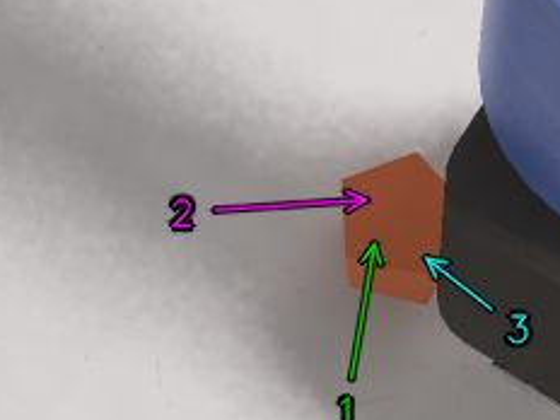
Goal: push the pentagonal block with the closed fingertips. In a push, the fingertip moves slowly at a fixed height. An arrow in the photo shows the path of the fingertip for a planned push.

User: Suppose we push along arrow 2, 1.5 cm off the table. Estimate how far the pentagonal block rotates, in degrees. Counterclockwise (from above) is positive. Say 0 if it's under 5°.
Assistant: -34
